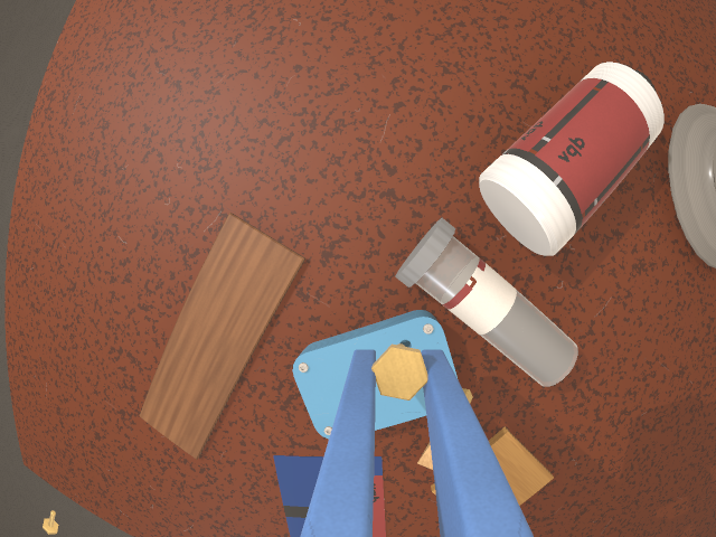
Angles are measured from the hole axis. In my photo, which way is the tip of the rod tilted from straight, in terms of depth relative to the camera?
Away from the camera
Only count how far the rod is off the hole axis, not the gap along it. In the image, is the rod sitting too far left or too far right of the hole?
Left
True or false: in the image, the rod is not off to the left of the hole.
False
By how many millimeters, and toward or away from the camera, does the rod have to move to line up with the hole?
2.0 mm away from the camera.
